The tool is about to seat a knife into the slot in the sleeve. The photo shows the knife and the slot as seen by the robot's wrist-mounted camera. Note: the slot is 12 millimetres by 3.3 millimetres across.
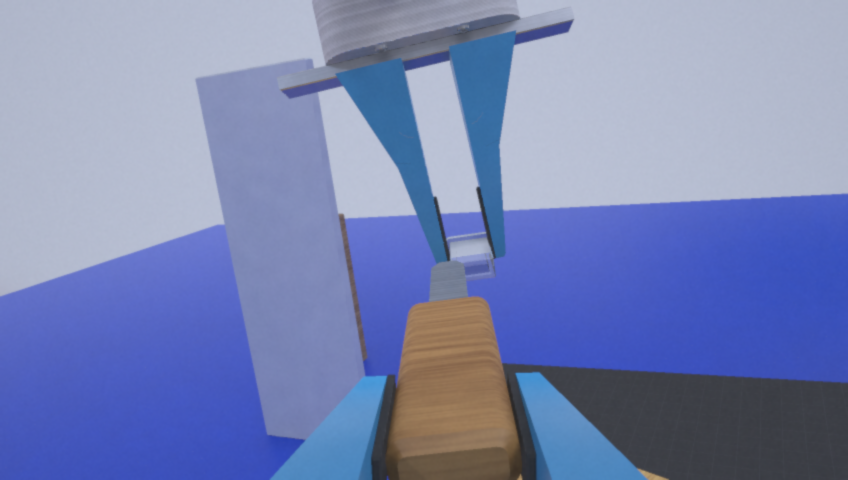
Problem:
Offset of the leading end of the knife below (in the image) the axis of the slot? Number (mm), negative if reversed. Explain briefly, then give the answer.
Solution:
Tip at (447, 262), slot at (473, 270)
Gap along the axis ≈ 29.1 mm
Pushed straight in, it lands at (446, 242)
Its miss has a component of 27.6 px up in the image
Scale that way ≈ 2.57 px/mm
Offset = 27.6 / 2.57 = 10.7 mm
Final answer: -10.7
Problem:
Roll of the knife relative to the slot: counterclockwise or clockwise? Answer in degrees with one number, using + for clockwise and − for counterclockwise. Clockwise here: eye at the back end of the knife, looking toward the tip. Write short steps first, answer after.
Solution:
Across its tip, its midline runs from (439, 263) to (456, 261)
Matched to the slot, that would run from (439, 264) to (456, 261)
So it's rolled about 1° clockwise
Final answer: 1
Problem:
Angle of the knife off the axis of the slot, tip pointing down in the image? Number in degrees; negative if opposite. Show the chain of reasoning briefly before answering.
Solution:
Tip at (447, 262)
50 mm back along its center line: (449, 307)
If it were straight, that would be at (450, 311)
The difference has a component of 3.9 px up in the image
At about 3.62 px/mm, that's 3.9 / 3.62 = 1.1 mm
Its back end leans asin(1.1 / 50) = 1° that way, so its tip points down in the image
Final answer: 1
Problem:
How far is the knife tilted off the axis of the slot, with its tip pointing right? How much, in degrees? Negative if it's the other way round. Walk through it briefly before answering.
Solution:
Tip at (447, 262)
50 mm back along its center line: (449, 307)
If it were straight, that would be at (450, 311)
The difference has a component of 1.3 px left
At about 3.81 px/mm, that's 1.3 / 3.81 = 0.3 mm
Its back end leans asin(0.3 / 50) = 0° that way
Final answer: 0
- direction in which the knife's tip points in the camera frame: [0.03, -0.20, 0.98]
